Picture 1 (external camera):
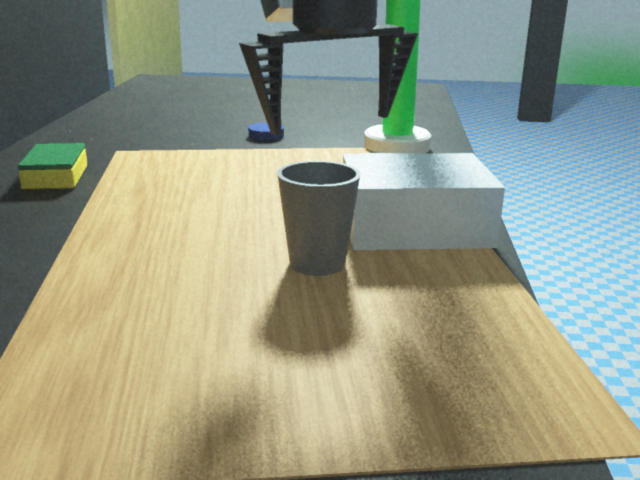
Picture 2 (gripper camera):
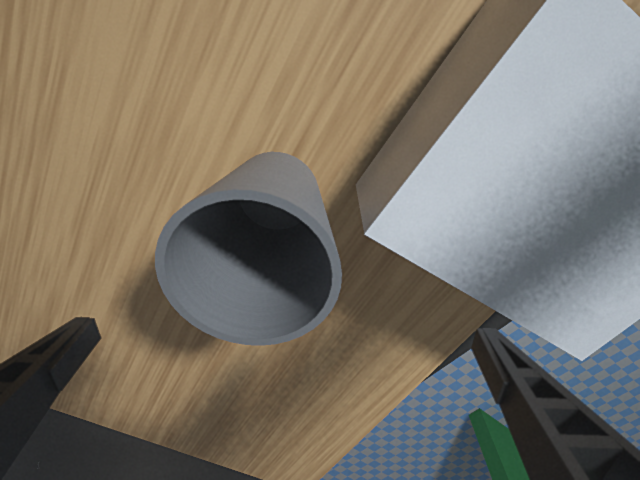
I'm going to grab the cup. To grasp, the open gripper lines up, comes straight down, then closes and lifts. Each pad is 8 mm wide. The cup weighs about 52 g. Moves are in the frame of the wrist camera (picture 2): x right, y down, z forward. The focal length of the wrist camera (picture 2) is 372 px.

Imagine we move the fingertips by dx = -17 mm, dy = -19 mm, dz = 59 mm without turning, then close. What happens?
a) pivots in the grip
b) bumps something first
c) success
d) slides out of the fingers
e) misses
c

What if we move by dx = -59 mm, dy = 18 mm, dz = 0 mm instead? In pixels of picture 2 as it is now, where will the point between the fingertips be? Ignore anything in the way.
(72, 396)

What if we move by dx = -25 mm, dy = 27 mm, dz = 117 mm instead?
(261, 329)
